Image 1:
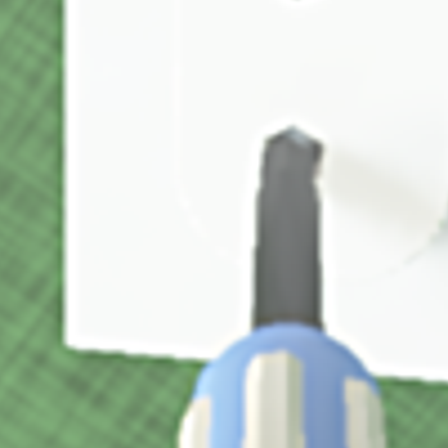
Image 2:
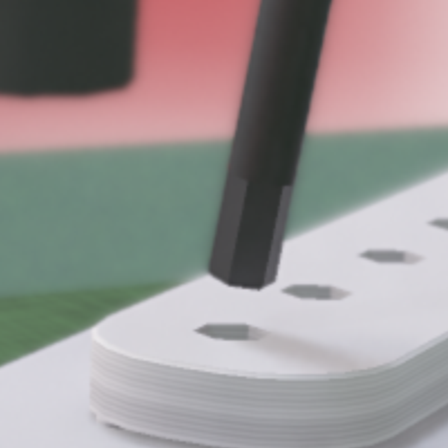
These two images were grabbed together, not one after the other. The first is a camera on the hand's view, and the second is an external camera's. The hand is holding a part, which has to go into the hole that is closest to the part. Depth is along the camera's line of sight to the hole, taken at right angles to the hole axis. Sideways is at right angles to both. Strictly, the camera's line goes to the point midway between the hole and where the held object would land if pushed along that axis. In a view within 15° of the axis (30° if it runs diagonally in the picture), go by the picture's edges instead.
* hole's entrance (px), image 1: (292, 157)
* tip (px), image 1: (287, 165)
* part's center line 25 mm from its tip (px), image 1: (287, 257)
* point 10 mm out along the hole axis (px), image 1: (277, 190)
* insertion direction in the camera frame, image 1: [0.15, -0.33, 0.93]
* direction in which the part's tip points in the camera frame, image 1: [0.00, -0.34, 0.94]
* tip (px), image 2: (240, 280)
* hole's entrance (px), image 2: (232, 331)
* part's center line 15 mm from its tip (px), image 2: (272, 121)
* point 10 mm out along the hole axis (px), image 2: (238, 223)
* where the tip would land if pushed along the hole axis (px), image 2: (237, 330)
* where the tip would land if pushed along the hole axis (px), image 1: (294, 151)
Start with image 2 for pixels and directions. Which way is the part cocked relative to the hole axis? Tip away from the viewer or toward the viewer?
away
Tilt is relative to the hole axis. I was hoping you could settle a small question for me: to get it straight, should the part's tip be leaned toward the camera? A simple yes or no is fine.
Yes
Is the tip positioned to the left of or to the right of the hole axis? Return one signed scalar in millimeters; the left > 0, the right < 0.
0
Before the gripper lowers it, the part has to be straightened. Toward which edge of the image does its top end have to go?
Left
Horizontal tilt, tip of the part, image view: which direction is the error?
Left
